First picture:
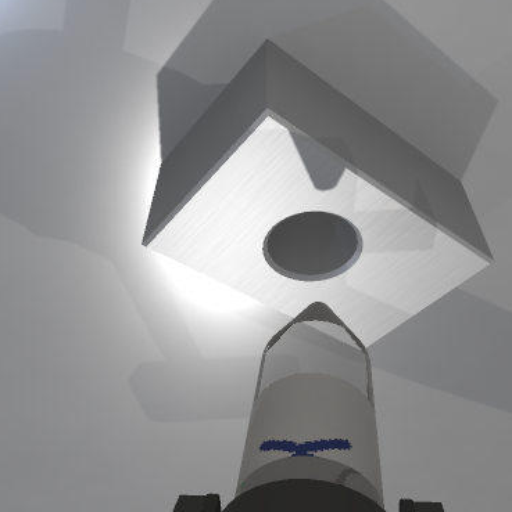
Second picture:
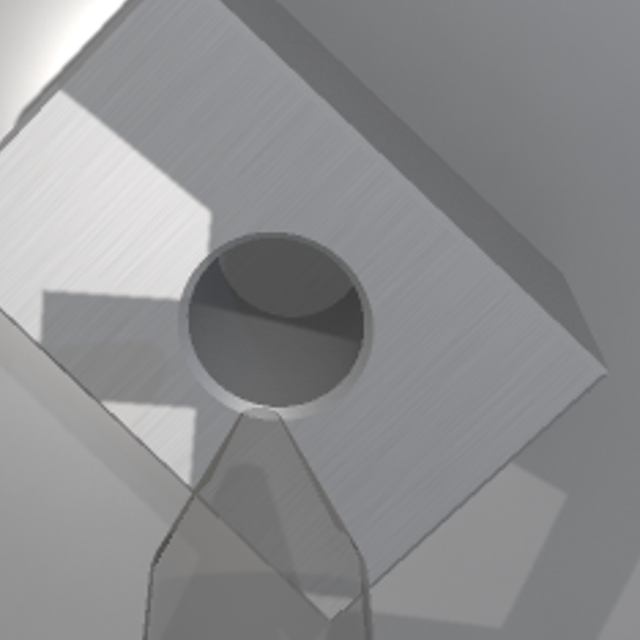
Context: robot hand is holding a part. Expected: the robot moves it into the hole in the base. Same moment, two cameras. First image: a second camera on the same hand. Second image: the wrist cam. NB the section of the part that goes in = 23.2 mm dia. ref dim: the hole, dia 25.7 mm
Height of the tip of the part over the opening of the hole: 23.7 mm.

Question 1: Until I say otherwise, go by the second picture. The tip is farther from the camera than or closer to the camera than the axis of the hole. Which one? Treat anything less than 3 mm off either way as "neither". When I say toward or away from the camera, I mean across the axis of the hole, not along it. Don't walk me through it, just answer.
neither

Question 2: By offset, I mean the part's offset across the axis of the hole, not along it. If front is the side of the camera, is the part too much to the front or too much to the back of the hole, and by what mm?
Too much to the back, 2 mm.

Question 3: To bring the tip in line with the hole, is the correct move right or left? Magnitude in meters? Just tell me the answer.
0.000 m

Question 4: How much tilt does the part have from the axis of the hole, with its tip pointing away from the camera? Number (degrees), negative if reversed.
-18

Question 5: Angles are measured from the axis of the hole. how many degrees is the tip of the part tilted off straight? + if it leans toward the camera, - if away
+18°

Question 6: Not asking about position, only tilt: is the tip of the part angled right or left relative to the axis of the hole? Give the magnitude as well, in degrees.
8° left
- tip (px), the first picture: [318, 311]
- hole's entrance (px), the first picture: [312, 248]
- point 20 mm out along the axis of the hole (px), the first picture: [317, 305]
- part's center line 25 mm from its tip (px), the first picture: [315, 380]
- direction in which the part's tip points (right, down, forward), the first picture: [0.06, -0.34, 0.94]
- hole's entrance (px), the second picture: [274, 327]
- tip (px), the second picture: [259, 424]
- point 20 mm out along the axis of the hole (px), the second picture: [262, 393]
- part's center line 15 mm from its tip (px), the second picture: [259, 532]
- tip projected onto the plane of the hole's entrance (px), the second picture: [274, 340]
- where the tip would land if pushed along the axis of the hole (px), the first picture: [312, 243]

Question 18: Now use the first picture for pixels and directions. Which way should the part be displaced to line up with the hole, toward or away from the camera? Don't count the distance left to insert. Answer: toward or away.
away

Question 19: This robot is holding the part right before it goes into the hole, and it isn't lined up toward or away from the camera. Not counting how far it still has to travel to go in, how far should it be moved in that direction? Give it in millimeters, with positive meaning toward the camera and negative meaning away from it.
-2 mm
